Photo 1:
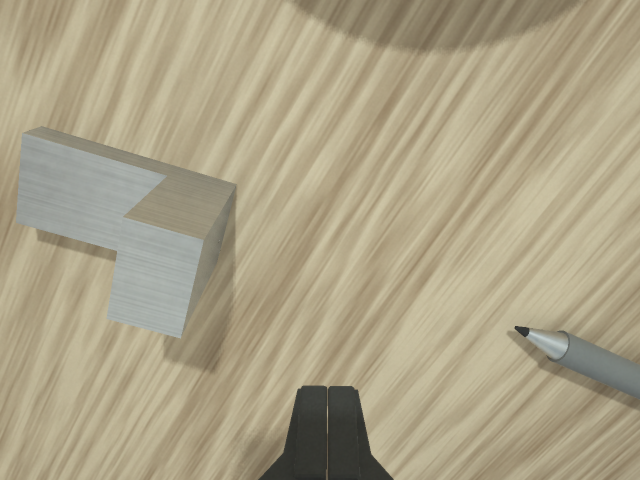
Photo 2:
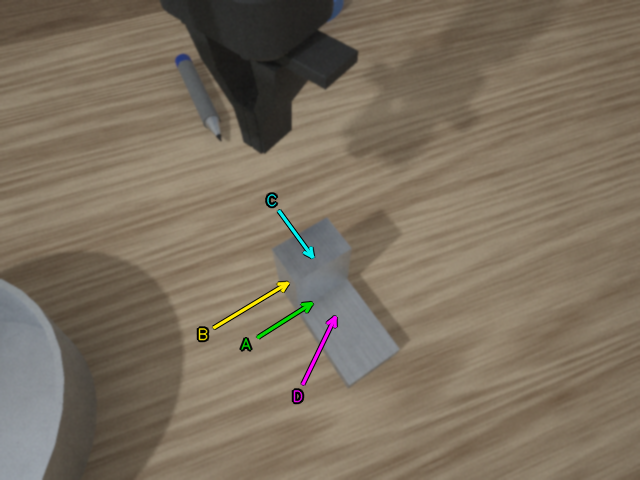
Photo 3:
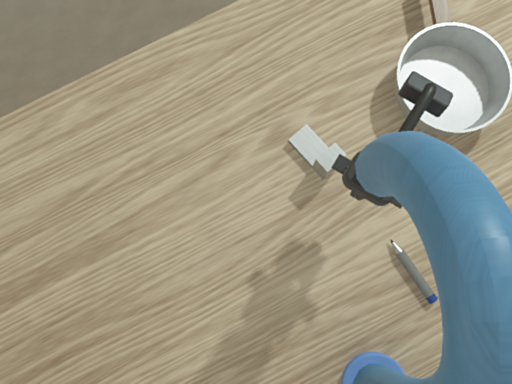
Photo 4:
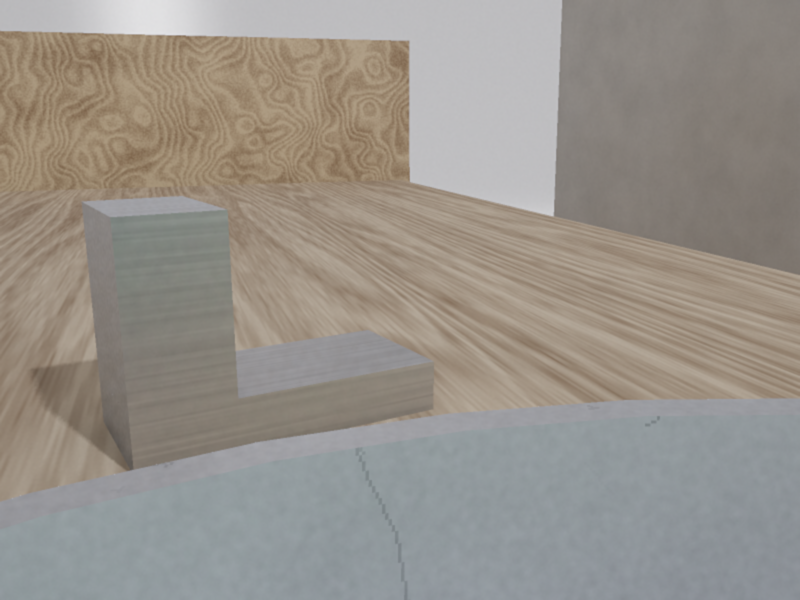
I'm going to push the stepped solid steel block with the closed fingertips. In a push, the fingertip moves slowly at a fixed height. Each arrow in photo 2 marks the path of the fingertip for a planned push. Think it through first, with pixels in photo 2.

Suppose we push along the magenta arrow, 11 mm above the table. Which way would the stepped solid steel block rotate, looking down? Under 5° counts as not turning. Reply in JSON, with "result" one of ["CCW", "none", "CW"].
Center of mass: (324, 291)
Path: (303, 383) to (335, 317)
Looking along the push, its line passes 12 mm right of the center of mass.
Pushing on the right turns it counterclockwise.
Answer: {"result": "CCW"}
